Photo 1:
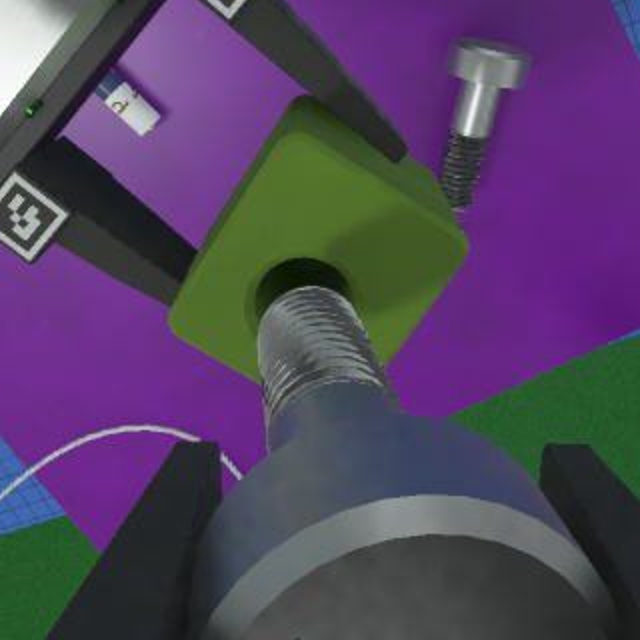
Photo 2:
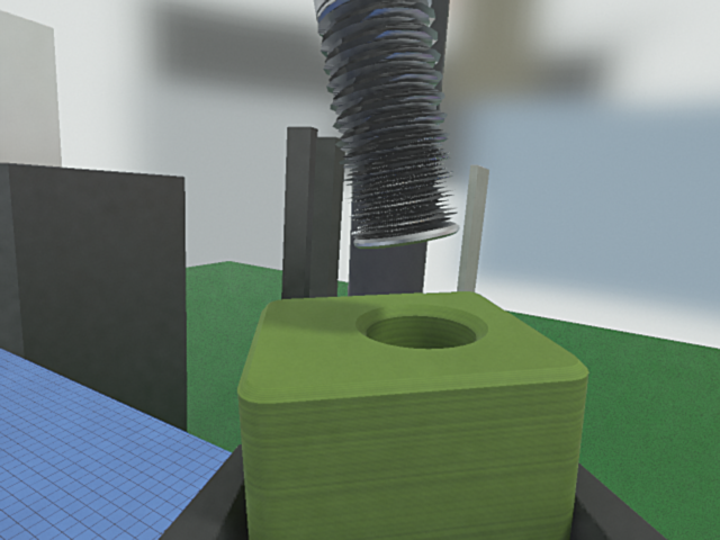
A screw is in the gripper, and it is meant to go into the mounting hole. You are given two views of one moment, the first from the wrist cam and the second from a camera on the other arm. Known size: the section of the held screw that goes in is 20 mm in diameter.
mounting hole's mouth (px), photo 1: [303, 308]
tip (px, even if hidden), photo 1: [309, 334]
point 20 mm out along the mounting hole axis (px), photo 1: [299, 356]
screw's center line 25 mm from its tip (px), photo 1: [327, 398]
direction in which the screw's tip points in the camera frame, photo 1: [-0.12, -0.16, 0.98]
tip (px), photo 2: [406, 239]
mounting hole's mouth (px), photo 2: [420, 323]
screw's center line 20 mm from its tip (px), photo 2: [390, 126]
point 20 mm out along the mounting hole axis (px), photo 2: [422, 218]
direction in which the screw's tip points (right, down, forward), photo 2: [0.16, 0.97, 0.16]
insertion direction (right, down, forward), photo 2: [0.01, 0.98, 0.21]
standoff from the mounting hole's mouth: 16.2 mm
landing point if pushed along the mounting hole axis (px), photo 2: [405, 323]
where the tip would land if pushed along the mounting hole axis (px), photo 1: [311, 297]
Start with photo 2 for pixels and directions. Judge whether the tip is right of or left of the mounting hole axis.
left
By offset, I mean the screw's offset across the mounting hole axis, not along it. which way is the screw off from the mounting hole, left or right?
left
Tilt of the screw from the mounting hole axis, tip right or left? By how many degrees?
9 degrees right
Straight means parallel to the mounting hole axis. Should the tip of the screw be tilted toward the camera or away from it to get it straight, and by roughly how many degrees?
Away from the camera, 2°
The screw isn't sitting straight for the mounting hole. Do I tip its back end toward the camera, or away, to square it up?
Toward
